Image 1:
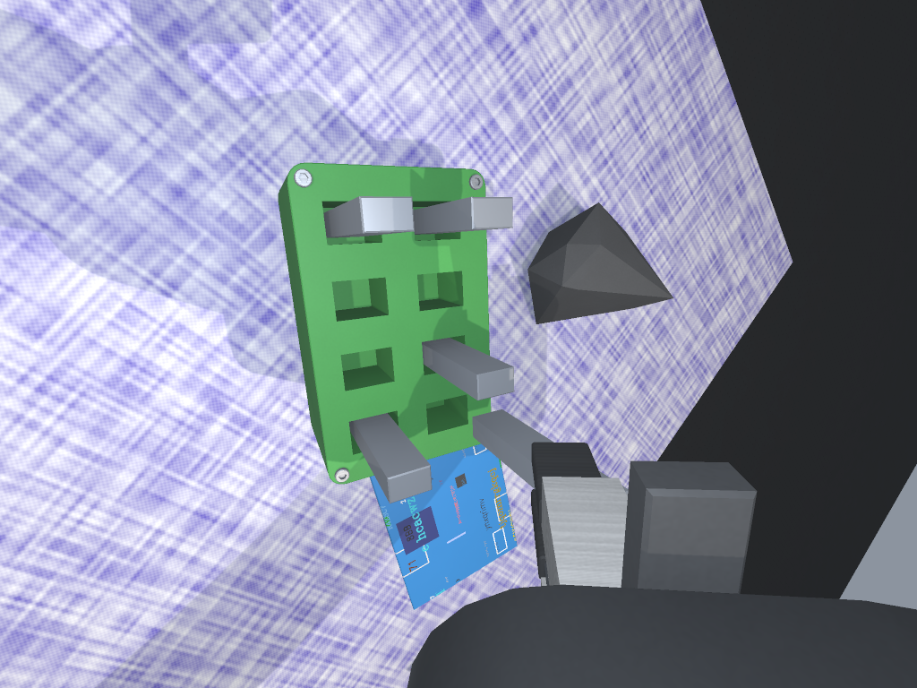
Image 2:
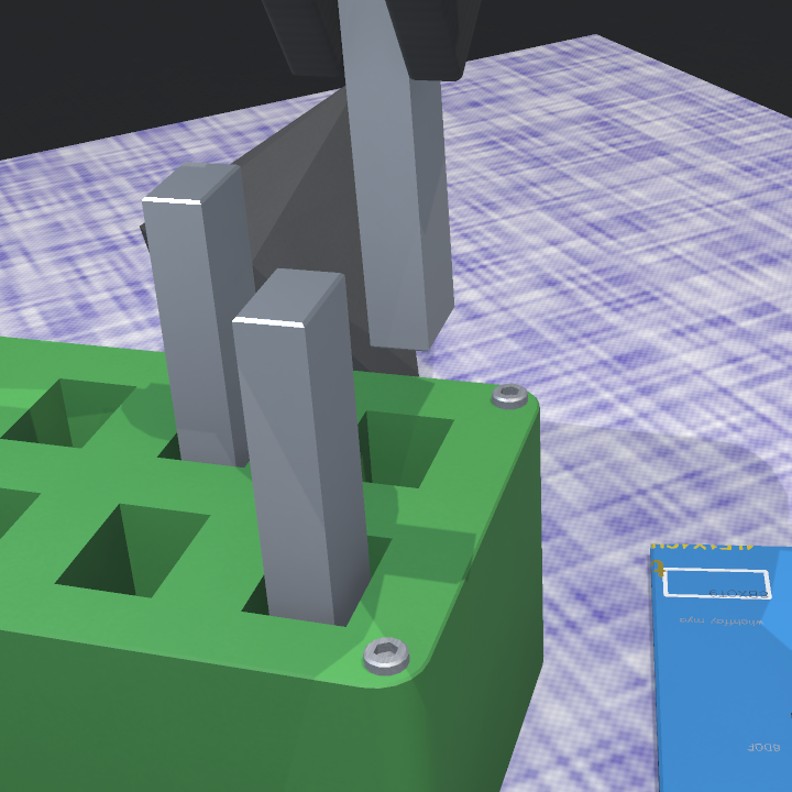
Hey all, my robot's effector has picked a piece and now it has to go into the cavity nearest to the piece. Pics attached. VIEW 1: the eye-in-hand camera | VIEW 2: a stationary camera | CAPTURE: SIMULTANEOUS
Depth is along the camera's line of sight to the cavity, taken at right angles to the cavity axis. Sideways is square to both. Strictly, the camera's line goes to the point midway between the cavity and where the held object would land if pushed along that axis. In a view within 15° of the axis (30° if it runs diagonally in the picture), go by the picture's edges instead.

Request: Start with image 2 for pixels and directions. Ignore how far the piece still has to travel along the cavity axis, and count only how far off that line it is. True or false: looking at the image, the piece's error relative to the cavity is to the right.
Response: True
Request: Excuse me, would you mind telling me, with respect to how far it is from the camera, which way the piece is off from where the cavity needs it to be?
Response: Too far from the camera
